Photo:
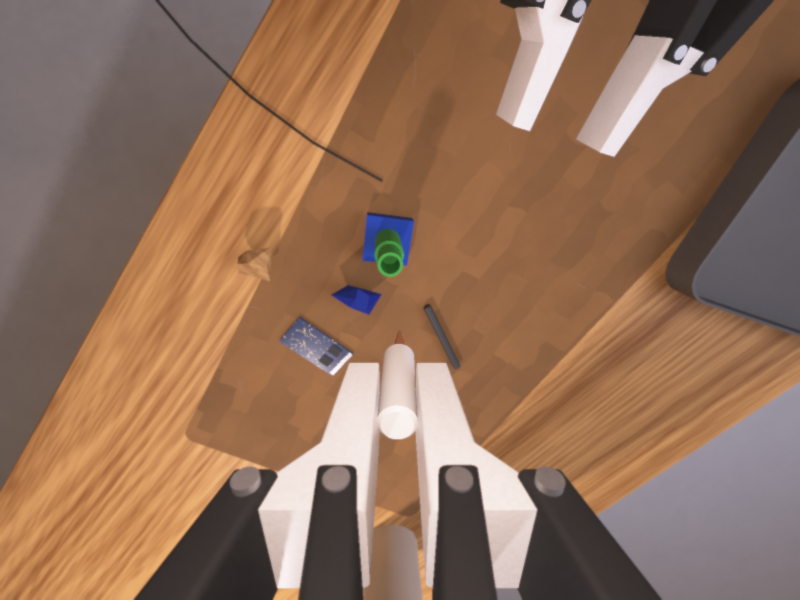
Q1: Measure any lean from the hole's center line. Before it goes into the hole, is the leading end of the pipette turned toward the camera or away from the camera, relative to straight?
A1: away
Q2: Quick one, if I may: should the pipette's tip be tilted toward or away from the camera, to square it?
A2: Toward
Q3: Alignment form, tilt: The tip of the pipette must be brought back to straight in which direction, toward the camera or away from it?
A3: The tip must be brought back 5° toward the camera.
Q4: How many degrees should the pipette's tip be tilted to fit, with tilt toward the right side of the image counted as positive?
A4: -4°
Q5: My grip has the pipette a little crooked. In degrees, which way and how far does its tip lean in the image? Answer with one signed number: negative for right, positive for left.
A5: -4°
